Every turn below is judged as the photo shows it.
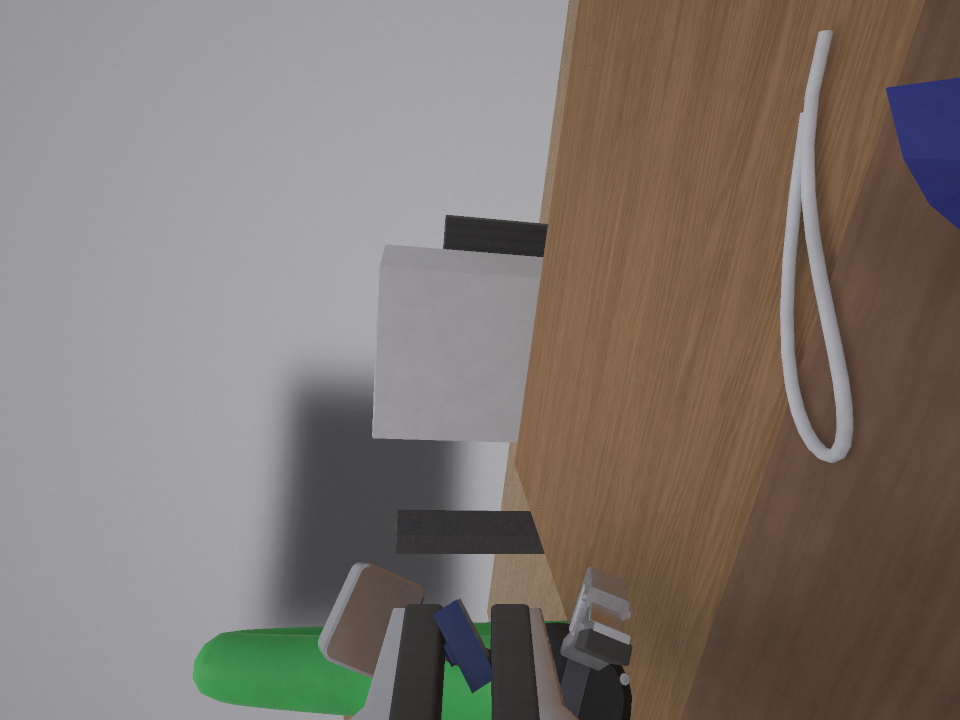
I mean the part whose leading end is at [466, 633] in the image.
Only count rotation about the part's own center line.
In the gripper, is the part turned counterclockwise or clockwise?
counterclockwise
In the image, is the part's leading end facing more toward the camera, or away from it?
away
